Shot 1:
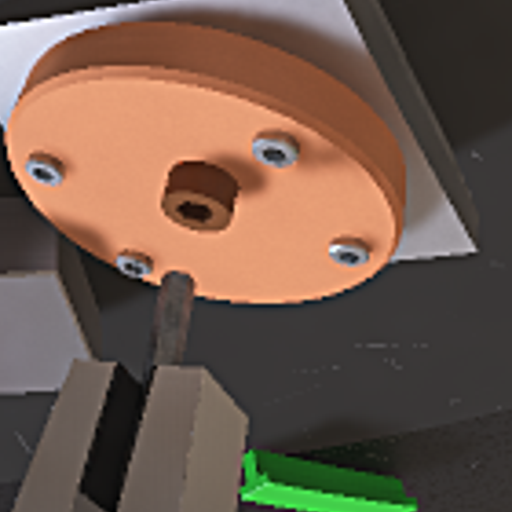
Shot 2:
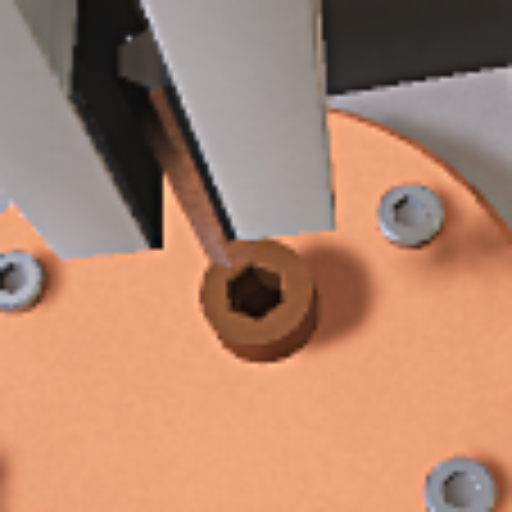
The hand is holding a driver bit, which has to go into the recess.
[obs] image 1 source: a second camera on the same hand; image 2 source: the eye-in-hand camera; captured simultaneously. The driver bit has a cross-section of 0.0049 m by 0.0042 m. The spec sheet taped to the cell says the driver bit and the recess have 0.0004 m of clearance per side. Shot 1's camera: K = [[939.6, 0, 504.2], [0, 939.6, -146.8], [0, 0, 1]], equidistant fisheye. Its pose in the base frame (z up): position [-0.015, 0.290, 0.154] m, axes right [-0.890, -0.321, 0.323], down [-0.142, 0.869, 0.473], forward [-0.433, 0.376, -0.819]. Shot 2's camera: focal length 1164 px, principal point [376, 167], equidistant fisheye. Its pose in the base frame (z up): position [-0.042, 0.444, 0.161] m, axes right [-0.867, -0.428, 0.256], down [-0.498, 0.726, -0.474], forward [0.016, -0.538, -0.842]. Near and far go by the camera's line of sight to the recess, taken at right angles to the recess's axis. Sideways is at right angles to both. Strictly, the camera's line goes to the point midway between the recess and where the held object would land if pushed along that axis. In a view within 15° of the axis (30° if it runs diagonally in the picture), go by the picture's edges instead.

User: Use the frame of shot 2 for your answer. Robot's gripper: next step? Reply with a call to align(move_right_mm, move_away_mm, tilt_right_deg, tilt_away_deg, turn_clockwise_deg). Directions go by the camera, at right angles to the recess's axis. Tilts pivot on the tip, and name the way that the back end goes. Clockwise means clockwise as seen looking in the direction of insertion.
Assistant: align(0.0, -0.1, -1, 2, -4)
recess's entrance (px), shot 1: [195, 212]
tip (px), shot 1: [179, 276]
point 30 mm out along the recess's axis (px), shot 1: [153, 394]
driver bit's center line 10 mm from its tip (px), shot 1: [167, 338]
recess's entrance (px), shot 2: [255, 290]
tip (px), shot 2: [232, 245]
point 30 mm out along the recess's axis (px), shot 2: [183, 145]
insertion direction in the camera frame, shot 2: [0.08, 0.44, 0.89]
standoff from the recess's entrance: 1.1 cm
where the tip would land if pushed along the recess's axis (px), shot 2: [255, 290]
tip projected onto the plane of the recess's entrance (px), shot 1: [195, 212]
